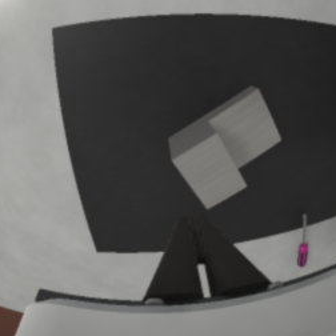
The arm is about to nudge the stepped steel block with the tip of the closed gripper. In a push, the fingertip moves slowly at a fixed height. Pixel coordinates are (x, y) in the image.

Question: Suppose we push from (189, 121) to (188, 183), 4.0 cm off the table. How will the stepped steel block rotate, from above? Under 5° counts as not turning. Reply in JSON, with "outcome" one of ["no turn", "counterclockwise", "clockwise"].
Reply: {"outcome": "counterclockwise"}

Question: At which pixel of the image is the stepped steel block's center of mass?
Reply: (219, 150)

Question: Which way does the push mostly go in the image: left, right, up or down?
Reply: down
